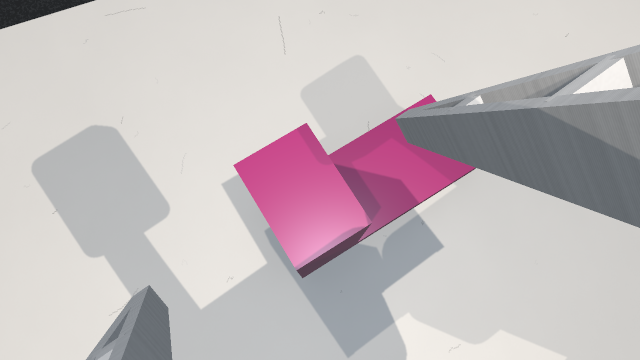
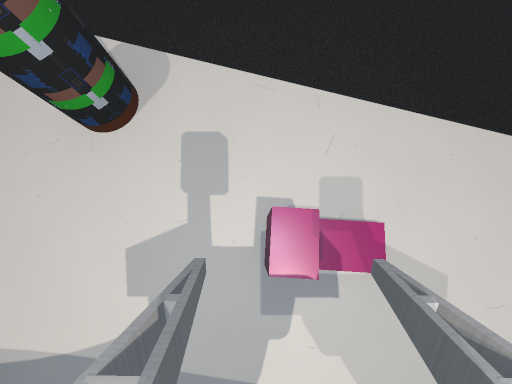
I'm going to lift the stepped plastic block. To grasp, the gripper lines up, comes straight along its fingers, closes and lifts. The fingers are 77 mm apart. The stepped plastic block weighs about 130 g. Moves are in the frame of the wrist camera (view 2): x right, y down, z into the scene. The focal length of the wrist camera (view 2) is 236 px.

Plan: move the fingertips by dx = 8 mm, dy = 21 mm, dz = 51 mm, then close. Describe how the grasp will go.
It's held firmly, and lifts cleanly.
